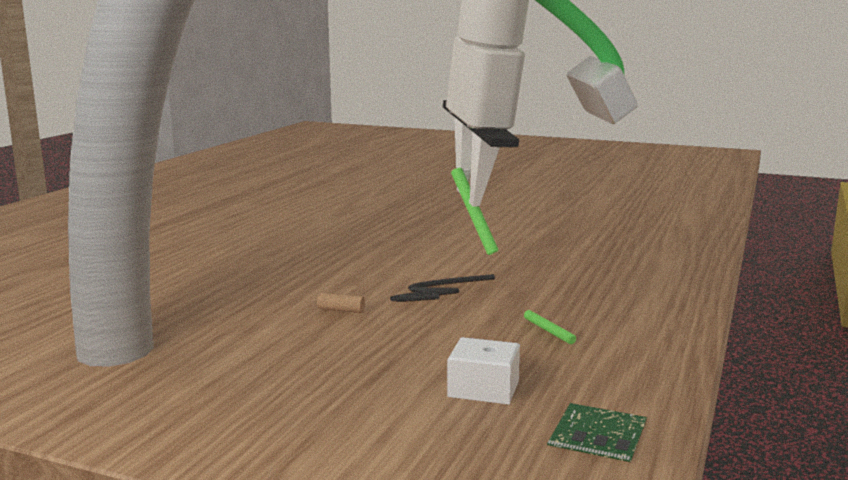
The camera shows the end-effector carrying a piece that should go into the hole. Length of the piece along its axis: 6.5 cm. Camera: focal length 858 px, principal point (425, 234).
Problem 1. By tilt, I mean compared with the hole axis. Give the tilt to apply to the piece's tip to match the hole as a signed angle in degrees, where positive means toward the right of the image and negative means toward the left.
-25.2°

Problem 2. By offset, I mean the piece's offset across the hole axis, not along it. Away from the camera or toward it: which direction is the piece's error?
Toward the camera.

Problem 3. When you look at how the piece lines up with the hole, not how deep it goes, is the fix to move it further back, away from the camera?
Yes

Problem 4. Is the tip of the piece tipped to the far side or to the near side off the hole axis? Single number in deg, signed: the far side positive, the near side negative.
-22.2

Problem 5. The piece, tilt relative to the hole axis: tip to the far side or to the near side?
Near side

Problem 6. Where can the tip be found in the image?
(493, 253)

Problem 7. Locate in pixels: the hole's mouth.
(490, 348)

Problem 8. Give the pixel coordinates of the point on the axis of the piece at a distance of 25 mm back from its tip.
(478, 220)

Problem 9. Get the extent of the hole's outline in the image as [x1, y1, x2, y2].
[483, 346, 496, 351]

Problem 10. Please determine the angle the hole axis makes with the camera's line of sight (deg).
66.2

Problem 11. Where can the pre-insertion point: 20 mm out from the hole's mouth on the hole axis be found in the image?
(490, 323)

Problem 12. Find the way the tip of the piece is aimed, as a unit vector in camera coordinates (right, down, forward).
[0.40, 0.91, -0.13]

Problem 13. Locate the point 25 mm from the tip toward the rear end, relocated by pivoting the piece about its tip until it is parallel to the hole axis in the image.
(494, 218)

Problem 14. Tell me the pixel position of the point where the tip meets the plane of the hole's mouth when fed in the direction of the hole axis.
(491, 350)
